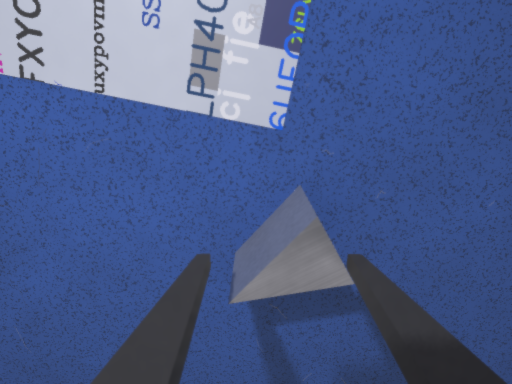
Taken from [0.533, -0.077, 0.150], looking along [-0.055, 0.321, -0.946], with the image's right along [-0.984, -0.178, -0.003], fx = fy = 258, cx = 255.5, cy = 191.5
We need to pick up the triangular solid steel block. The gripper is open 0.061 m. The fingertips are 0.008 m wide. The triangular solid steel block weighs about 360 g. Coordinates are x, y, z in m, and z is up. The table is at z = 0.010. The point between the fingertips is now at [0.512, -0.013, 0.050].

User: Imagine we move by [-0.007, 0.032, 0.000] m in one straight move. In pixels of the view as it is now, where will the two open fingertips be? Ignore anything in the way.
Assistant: [217, 317] and [342, 317]

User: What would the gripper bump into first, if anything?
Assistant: The triangular solid steel block

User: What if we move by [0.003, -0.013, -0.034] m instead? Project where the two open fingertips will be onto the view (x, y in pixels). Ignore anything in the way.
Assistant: [218, 203] and [328, 204]

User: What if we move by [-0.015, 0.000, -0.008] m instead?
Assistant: [244, 255] and [371, 255]

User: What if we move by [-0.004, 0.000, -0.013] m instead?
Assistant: [222, 245] and [345, 245]
